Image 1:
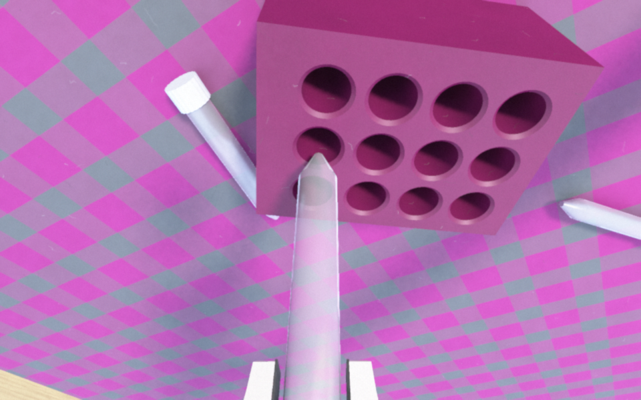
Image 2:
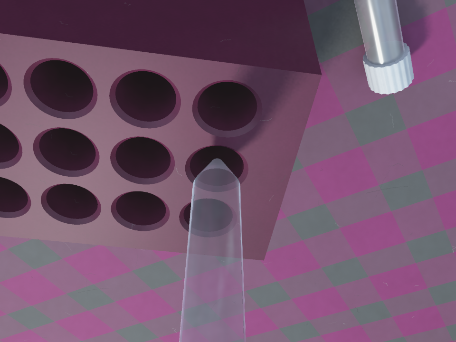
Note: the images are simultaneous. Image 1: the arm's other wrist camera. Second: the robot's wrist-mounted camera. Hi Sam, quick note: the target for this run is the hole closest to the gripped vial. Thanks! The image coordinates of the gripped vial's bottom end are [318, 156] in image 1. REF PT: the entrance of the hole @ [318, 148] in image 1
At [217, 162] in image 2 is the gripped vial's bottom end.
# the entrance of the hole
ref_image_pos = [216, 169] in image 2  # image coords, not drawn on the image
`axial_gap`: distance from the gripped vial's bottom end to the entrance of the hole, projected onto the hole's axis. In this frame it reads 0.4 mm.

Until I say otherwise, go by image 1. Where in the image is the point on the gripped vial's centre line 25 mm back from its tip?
[317, 202]
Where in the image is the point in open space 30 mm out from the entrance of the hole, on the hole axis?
[317, 198]
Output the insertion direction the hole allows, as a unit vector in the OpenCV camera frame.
[0.00, -0.68, 0.73]
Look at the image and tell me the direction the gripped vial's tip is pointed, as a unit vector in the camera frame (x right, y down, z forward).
[0.01, -0.76, 0.65]
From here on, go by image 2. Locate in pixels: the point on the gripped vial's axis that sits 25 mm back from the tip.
[215, 211]
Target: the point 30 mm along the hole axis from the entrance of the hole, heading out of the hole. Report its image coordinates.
[214, 238]
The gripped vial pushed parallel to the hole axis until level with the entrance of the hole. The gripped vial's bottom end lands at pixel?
[217, 162]
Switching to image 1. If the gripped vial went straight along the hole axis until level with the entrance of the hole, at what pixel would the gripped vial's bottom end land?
[318, 155]
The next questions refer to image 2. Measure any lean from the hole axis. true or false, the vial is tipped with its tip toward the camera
false
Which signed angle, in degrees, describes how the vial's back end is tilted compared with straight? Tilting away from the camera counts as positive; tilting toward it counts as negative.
-7°
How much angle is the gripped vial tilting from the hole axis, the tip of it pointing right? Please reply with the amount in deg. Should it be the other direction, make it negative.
0
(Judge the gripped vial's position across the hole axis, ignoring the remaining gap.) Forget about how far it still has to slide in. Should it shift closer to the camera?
No
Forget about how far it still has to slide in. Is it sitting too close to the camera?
Yes
